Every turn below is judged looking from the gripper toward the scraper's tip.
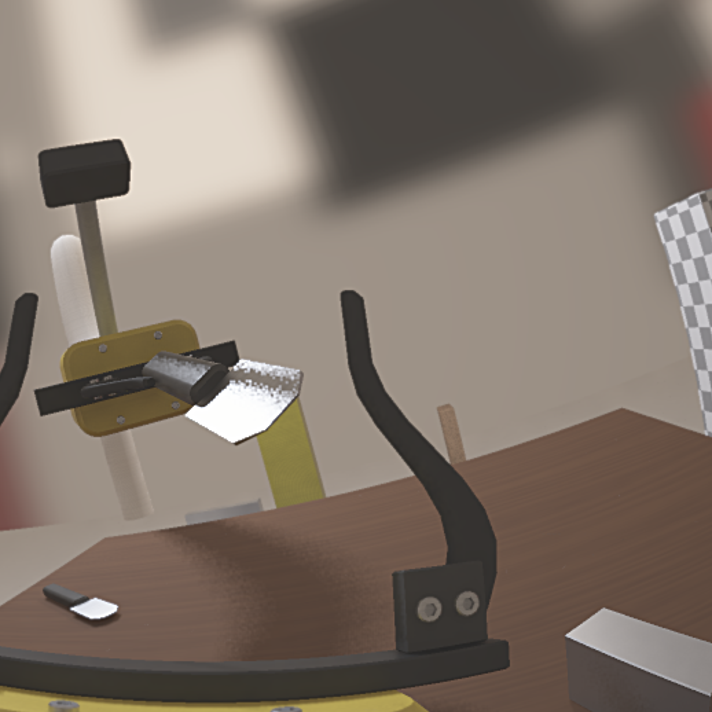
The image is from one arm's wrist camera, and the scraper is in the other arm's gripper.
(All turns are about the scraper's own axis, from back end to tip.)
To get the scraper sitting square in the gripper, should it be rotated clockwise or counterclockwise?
Counterclockwise
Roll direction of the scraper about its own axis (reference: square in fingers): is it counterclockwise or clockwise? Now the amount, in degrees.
Clockwise, 30 degrees
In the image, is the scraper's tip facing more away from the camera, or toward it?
Toward
